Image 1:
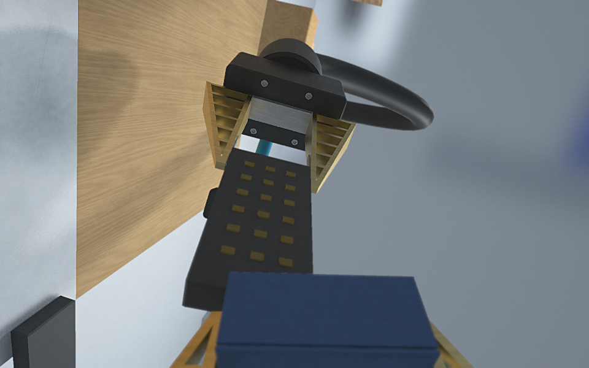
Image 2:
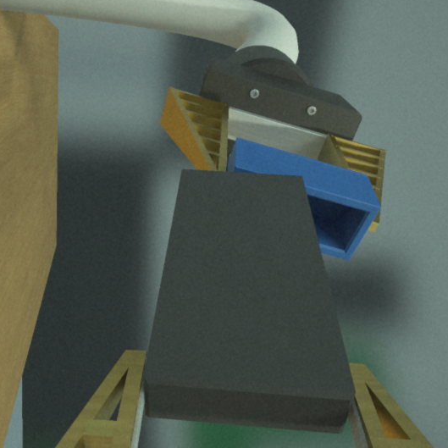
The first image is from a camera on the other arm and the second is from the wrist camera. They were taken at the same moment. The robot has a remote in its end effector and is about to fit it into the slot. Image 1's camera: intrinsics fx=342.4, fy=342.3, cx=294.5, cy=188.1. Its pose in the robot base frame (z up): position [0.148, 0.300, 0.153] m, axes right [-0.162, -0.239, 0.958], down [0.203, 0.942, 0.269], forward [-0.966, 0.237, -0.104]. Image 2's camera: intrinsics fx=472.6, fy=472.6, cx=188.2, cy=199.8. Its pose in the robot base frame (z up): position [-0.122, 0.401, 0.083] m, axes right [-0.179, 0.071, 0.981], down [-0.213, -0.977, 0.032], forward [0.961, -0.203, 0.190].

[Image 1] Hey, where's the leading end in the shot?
[246, 308]
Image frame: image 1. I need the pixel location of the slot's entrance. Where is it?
[318, 300]
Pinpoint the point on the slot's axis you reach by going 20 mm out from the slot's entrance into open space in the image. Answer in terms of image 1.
[315, 255]
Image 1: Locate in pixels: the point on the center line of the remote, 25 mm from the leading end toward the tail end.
[255, 254]
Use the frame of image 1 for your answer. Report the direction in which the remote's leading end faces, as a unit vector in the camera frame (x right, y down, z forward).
[-0.02, 0.58, -0.81]
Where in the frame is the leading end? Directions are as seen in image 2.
[240, 187]
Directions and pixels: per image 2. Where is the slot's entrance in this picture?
[295, 215]
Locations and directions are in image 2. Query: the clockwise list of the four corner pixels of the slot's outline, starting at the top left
[242, 177], [367, 212], [344, 251], [226, 218]
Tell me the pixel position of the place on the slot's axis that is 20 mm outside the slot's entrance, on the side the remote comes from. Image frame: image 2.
[300, 248]
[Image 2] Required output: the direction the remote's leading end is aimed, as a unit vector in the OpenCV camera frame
[0.08, -0.54, 0.84]
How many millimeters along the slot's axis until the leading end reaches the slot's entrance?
0.6 mm
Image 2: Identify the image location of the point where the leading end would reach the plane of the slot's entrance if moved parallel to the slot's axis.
[240, 186]
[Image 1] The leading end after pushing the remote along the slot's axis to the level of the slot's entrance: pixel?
[246, 309]
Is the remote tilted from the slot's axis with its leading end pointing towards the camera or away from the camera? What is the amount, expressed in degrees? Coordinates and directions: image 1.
0°
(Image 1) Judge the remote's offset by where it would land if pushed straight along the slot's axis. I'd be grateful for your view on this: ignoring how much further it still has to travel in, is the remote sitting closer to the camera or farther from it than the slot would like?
farther
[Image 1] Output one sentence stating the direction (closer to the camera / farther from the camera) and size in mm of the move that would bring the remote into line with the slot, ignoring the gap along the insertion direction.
Move it 6.0 mm closer to the camera.
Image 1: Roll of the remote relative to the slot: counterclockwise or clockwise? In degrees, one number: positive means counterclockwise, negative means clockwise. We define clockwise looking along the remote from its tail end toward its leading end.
14
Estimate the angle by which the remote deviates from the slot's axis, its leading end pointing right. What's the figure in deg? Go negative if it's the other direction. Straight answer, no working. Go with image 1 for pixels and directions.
-1
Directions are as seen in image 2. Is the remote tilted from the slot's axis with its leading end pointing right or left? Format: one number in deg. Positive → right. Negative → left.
-1
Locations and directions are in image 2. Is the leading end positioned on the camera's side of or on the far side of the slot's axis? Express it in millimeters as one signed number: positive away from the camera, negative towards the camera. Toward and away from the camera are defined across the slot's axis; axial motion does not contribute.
-15.0
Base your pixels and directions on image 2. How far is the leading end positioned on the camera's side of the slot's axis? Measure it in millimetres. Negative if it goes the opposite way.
15.0
